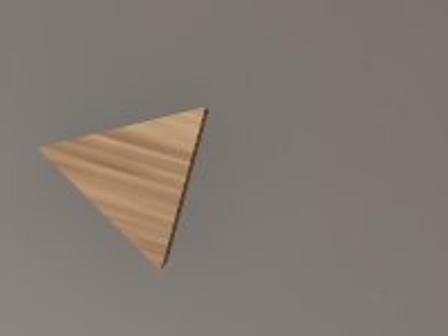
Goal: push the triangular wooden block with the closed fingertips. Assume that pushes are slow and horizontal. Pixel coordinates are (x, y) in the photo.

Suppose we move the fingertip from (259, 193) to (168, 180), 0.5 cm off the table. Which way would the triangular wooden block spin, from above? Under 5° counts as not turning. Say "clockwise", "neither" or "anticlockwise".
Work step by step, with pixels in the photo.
In the photo, it goes mostly left.
The center of mass is at (139, 175).
The push's line passes through the center of mass.
Pushing left, through the center of mass, slides it with almost no turn.
Answer: neither
